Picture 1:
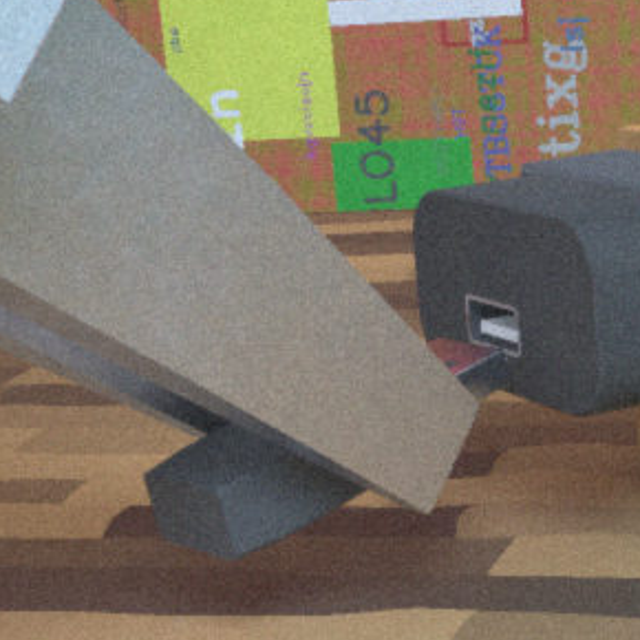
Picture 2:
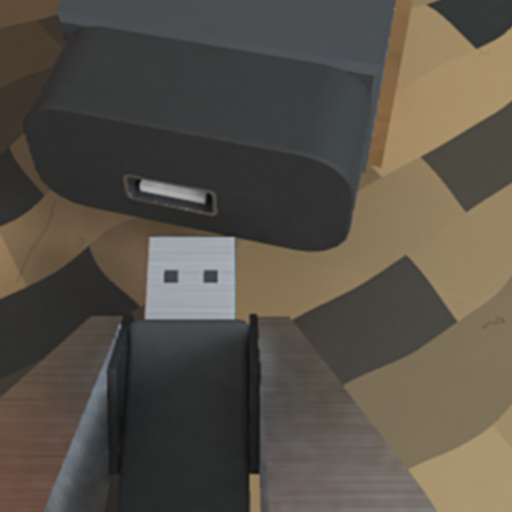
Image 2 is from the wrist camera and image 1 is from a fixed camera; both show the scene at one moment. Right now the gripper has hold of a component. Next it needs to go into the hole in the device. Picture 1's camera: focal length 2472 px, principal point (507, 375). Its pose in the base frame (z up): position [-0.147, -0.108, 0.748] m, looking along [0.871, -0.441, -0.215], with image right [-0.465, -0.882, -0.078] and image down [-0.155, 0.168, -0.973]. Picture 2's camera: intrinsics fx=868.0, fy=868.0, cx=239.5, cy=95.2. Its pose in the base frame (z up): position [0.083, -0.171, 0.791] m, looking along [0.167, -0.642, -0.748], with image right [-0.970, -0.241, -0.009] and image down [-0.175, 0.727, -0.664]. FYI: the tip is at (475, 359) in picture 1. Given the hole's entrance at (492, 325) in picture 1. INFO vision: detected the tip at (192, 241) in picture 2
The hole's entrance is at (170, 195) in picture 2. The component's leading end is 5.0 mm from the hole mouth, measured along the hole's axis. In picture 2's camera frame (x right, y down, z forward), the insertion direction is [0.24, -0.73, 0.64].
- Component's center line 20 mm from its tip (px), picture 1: (346, 430)
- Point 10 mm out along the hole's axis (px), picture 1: (417, 338)
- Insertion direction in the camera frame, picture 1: [0.88, -0.17, 0.44]
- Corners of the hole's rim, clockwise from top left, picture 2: (126, 176), (212, 193), (213, 213), (130, 196)
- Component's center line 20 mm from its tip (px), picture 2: (188, 390)
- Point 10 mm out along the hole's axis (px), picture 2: (148, 254)
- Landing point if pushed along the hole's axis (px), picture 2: (202, 212)
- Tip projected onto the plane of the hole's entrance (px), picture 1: (512, 352)

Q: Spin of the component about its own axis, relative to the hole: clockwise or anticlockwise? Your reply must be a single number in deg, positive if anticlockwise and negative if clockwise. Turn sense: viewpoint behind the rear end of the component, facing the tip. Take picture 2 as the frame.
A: -2

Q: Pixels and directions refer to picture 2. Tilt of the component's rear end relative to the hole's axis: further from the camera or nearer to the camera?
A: Further

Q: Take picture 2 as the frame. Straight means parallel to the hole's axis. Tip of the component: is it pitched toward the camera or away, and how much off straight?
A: Toward, 9°

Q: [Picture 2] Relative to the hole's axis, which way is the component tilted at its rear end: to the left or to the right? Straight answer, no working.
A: Right

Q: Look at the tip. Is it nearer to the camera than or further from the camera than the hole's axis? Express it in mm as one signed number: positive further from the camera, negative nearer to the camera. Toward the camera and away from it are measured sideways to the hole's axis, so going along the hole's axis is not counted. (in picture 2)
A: 1.5

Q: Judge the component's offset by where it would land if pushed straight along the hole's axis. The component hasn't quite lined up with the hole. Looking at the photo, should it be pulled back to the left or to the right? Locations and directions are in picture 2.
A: It should be pulled back to the left.

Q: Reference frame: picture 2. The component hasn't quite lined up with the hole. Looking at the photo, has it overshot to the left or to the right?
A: It has overshot to the right.

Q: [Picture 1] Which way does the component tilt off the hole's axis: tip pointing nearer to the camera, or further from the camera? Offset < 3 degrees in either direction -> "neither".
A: Further

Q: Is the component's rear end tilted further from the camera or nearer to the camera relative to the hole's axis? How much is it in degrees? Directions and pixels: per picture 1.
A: 11 degrees nearer

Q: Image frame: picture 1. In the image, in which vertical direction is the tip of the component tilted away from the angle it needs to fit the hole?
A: Up

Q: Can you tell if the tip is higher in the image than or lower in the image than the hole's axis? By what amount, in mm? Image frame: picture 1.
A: 3.6 mm lower
